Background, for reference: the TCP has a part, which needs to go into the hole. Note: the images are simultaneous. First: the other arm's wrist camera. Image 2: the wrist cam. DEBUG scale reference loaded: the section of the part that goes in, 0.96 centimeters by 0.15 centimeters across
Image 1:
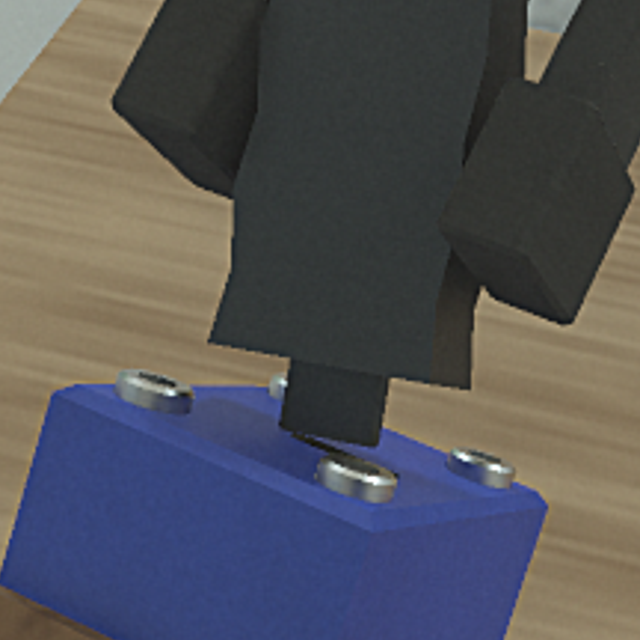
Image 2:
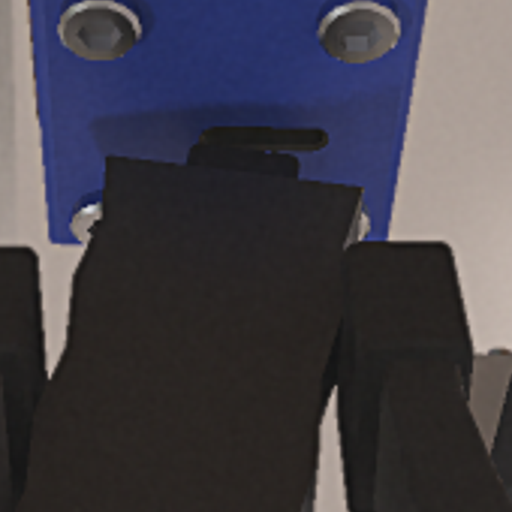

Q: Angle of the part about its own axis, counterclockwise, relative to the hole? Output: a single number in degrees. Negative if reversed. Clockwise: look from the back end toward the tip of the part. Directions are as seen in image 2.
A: 1

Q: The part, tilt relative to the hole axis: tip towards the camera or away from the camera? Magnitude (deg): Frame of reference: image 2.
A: away, 4°

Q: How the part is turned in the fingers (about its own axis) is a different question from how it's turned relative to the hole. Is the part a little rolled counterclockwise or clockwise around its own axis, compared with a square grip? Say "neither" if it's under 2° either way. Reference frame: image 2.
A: neither

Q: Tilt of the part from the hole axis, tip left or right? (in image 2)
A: right

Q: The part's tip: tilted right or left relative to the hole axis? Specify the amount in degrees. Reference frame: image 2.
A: right, 10°

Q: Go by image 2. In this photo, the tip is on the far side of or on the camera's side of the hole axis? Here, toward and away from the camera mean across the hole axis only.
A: far side
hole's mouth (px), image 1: (344, 455)
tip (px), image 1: (327, 438)
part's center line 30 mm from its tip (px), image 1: (387, 94)
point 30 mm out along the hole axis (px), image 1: (450, 121)
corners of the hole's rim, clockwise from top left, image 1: (290, 435), (303, 435), (399, 475), (387, 476)
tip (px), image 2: (245, 154)
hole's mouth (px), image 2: (264, 139)
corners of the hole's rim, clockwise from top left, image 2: (205, 130), (324, 130), (322, 148), (204, 147)
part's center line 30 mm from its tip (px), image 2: (183, 432)
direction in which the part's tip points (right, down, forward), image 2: [0.17, -0.82, 0.55]
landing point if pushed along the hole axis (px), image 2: (244, 146)
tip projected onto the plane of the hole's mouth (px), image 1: (324, 449)

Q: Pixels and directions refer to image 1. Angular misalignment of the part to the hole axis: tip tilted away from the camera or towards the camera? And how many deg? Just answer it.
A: towards, 8°

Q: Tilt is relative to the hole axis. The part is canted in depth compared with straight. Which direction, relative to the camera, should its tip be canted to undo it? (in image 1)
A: Away from the camera

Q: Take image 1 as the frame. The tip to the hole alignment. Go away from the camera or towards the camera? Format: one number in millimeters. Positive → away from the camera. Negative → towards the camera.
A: 0.0

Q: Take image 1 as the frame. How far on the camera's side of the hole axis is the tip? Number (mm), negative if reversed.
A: 0.0
